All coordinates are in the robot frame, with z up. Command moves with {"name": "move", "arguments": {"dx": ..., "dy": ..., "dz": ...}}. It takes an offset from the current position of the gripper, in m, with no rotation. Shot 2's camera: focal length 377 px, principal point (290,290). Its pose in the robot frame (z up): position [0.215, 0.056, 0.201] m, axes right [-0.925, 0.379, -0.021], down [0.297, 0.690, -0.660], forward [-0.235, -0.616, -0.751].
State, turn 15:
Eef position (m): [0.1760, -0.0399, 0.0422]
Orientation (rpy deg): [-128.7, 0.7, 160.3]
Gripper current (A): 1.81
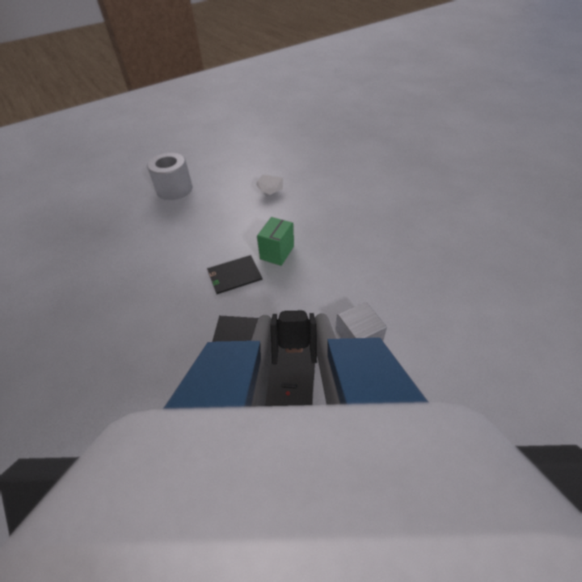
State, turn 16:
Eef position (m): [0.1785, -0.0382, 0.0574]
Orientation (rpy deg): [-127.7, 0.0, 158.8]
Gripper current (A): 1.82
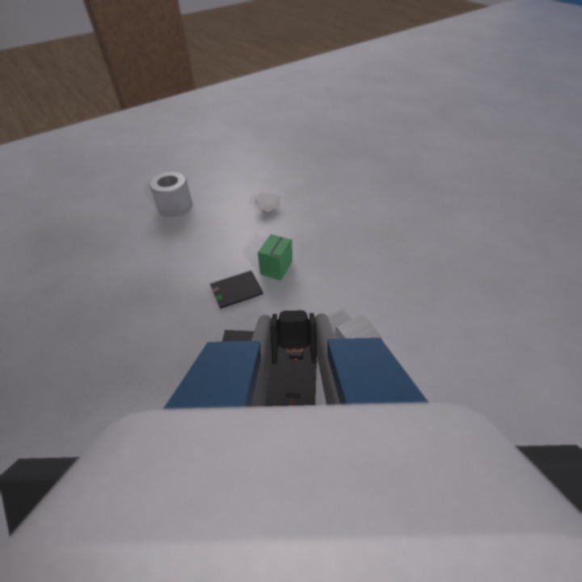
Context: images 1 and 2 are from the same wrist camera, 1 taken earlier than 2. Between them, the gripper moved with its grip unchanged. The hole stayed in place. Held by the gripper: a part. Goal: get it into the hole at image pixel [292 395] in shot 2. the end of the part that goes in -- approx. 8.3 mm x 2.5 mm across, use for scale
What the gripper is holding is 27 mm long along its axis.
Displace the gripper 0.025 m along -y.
{"name": "move", "arguments": {"dx": 0.0000, "dy": -0.0250, "dz": 0.0000}}
